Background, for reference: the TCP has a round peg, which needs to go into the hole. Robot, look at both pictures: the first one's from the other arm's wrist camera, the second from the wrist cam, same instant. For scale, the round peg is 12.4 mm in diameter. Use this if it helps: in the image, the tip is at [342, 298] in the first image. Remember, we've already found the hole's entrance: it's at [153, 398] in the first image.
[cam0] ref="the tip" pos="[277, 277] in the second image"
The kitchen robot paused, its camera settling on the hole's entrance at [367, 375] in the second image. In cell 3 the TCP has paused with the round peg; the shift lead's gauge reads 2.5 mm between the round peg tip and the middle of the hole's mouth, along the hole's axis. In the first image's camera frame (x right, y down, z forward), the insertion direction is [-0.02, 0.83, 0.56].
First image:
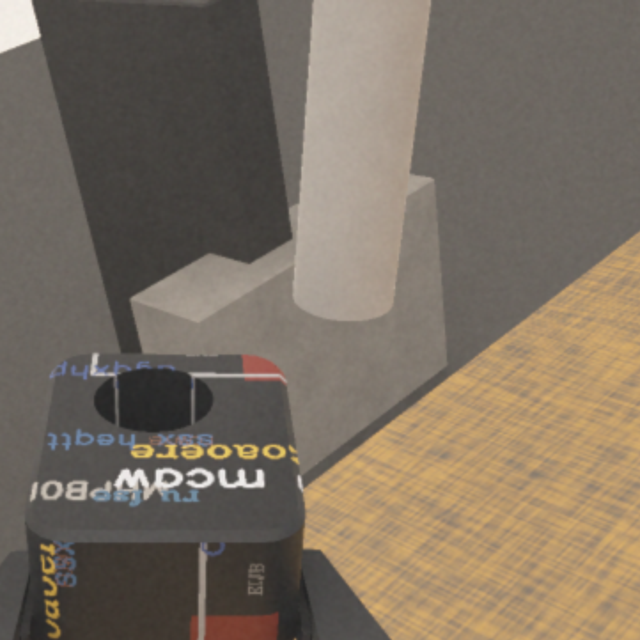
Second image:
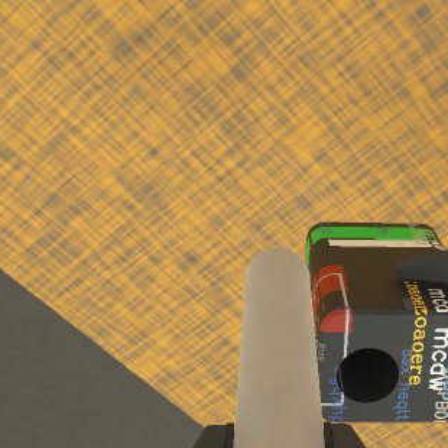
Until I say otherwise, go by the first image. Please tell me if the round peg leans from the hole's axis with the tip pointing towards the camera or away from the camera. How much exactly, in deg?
towards, 1°
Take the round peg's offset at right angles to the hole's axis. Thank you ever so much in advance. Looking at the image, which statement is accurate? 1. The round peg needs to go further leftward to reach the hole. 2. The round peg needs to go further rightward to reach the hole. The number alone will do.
1
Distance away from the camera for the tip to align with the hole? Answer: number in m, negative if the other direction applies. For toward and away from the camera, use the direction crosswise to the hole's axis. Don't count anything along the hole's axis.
-0.0212
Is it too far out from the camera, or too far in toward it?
Too far out from the camera, 21.2 mm.
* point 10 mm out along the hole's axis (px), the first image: [152, 318]
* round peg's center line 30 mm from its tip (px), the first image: [367, 49]
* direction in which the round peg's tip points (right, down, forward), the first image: [-0.02, 0.84, 0.54]
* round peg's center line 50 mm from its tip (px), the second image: [278, 413]
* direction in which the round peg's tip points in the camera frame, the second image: [-0.03, -0.46, 0.89]
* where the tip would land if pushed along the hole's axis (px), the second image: [277, 272]
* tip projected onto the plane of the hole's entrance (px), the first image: [341, 316]
